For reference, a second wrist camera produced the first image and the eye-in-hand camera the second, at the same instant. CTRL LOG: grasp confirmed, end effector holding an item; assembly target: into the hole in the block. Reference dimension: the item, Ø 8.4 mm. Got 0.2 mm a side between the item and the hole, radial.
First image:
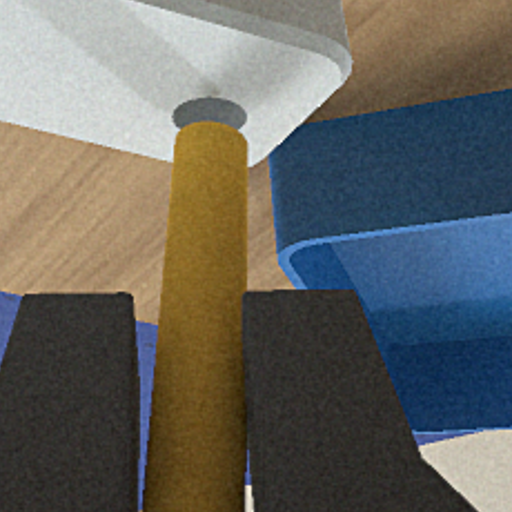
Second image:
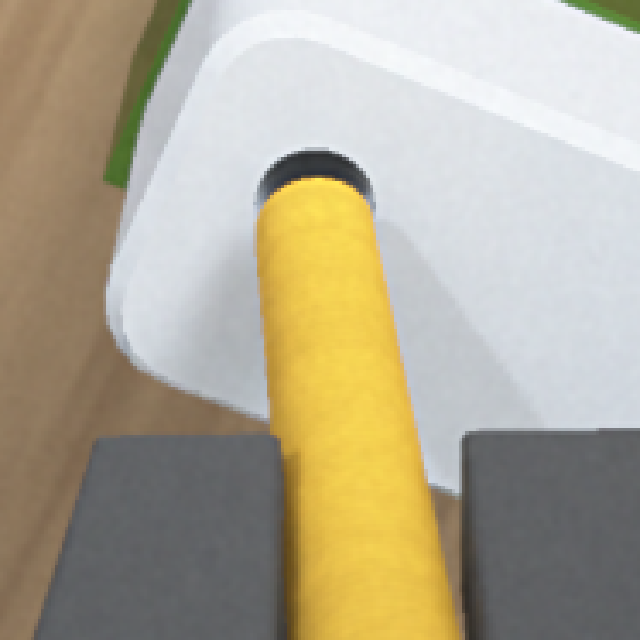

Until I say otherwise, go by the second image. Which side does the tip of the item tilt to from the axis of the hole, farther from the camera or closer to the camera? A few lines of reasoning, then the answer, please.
If it were straight, the item would be seen about 31° from end-on
It's seen about 39° from end-on
Its tail end leans 39 - 31 = 8° farther from the camera, so its tip points closer to the camera
Final answer: Closer
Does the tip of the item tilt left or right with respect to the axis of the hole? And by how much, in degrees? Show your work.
Tip at [314, 230]
20 mm back along its center line: [349, 475]
If it were straight, that would be at [321, 437]
The difference has a component of 27.6 px right
At about 18.11 px/mm, that's 27.6 / 18.11 = 1.5 mm
Its tail end leans asin(1.5 / 20) = 4° that way, so its tip points left
Final answer: Left, 4°
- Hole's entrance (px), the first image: [209, 117]
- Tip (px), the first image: [211, 145]
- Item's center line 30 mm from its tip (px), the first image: [196, 462]
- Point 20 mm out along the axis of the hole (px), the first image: [215, 307]
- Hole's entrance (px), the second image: [314, 205]
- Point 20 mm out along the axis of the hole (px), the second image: [321, 398]
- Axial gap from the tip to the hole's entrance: 3.3 mm
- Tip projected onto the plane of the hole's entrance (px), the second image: [313, 204]
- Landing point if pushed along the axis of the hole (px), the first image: [210, 118]
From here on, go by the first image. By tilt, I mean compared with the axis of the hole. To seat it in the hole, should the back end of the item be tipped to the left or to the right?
right
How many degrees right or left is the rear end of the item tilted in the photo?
4° left.
